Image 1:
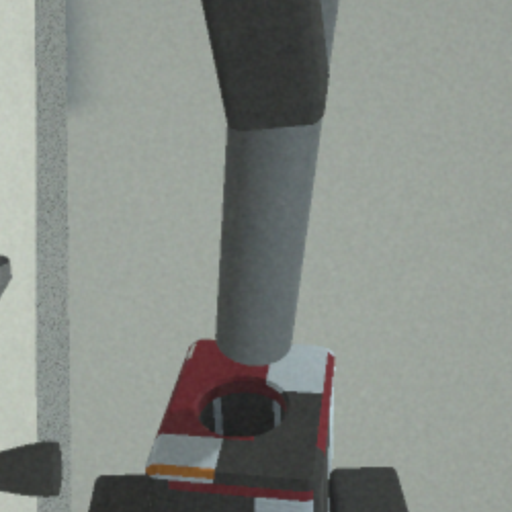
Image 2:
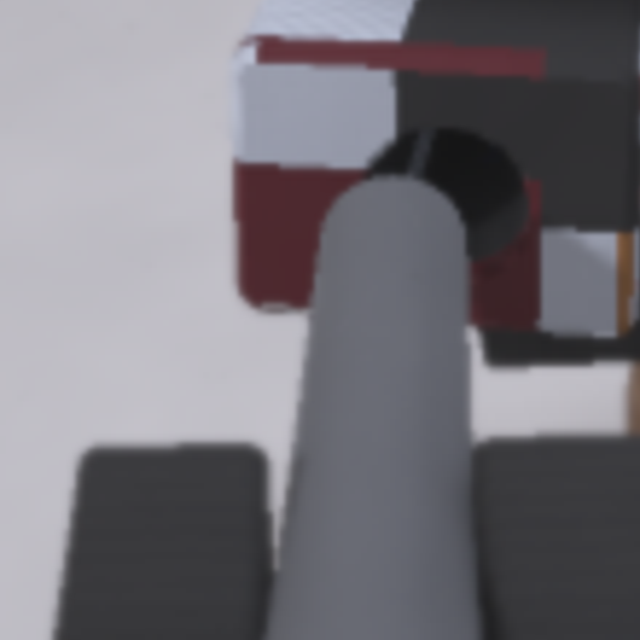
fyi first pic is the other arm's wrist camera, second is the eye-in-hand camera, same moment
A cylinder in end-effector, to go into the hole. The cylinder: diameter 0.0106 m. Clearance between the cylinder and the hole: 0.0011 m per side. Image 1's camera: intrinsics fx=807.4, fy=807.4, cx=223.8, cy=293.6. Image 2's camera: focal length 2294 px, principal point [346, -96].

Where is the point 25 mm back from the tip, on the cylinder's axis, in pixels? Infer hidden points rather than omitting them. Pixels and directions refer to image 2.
[385, 393]
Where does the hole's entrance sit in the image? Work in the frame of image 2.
[445, 206]
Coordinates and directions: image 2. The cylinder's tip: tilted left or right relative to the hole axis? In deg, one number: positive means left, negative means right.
5
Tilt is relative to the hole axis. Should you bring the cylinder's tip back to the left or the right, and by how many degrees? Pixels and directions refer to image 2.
The right, 5°
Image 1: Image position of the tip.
[253, 338]
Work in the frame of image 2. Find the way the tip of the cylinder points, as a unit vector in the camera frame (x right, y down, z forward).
[0.04, -0.22, 0.97]
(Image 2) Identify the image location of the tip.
[393, 245]
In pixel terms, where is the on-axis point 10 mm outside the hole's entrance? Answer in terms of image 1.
[238, 347]
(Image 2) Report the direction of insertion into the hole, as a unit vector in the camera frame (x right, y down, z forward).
[0.16, -0.34, 0.93]
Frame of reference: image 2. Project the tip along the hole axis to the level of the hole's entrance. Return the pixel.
[411, 185]
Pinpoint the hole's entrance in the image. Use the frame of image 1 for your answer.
[241, 405]
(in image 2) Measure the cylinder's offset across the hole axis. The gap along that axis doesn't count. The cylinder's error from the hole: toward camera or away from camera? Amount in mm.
Toward camera, 1.0 mm.
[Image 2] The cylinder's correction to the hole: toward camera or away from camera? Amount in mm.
Away from camera, 1.0 mm.
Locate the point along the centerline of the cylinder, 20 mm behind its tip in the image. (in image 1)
[265, 218]
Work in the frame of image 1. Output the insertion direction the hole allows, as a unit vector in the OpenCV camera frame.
[0.05, 0.85, 0.52]
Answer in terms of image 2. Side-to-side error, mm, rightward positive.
-2.9 mm
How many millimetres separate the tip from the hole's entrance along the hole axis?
9.7 mm
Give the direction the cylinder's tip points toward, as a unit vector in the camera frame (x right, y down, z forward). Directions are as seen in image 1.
[-0.05, 0.77, 0.64]
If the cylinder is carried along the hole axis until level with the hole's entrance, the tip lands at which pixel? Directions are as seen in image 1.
[255, 394]
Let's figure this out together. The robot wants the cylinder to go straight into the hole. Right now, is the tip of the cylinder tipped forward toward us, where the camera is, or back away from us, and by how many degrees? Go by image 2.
Back away from us, 9 degrees.
